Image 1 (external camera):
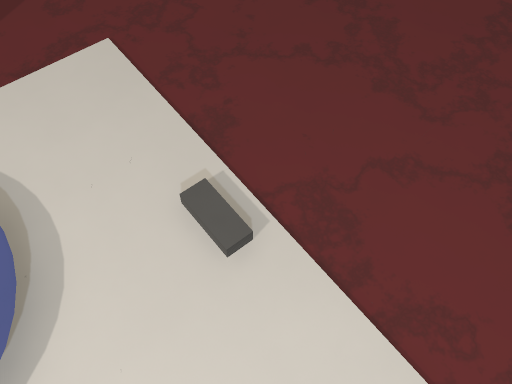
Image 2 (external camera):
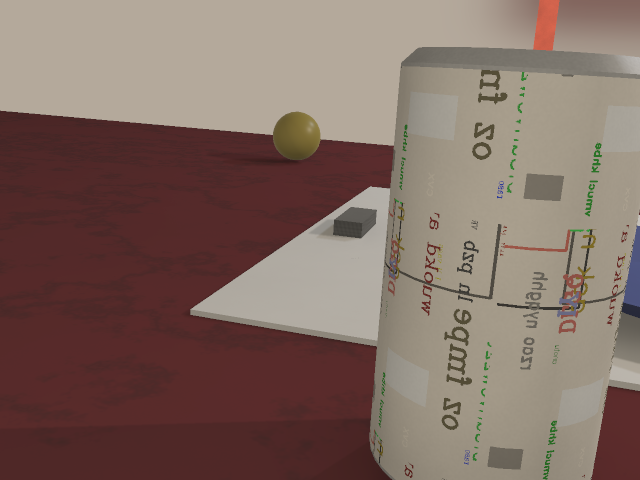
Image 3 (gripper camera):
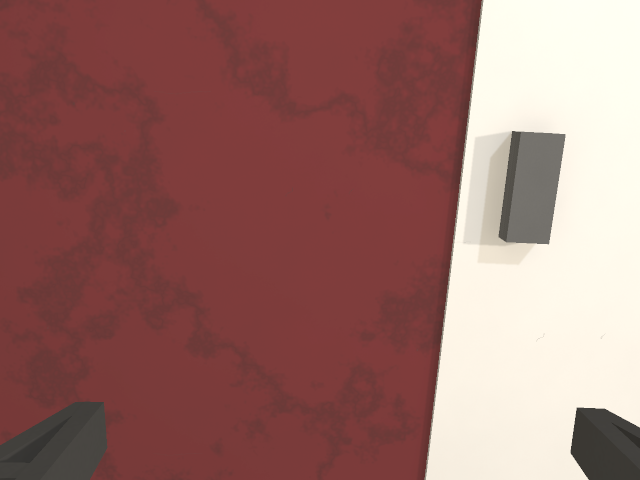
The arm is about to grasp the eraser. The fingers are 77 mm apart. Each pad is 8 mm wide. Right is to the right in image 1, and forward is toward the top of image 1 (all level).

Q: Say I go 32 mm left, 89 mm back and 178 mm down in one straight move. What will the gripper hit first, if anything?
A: Nothing
